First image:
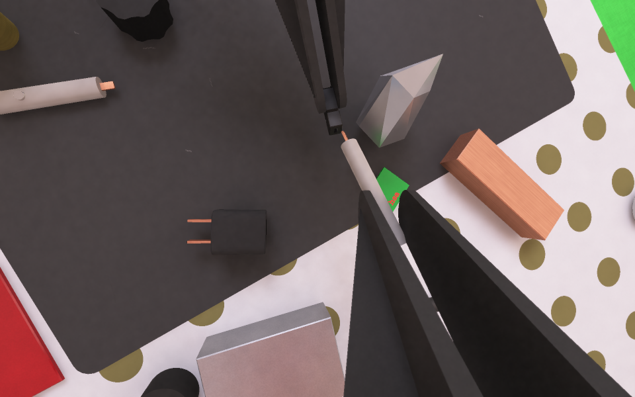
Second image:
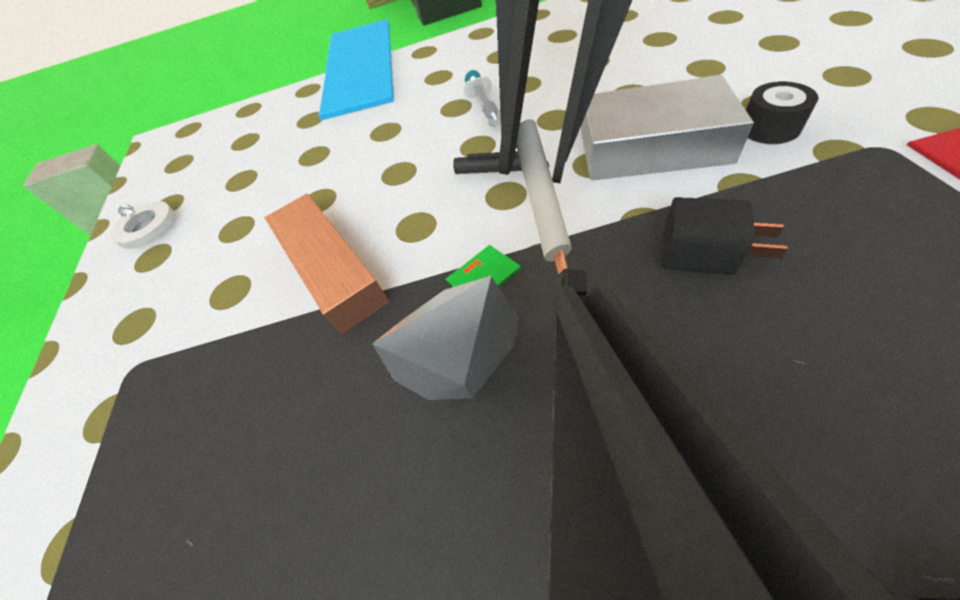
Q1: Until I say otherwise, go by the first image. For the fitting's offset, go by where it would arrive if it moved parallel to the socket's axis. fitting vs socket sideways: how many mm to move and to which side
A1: 3.4 mm, left
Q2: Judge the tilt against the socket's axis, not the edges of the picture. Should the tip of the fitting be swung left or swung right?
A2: It should be swung right.
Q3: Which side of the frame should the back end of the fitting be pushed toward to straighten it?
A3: Left
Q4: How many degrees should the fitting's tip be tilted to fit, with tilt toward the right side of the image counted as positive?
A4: 12°
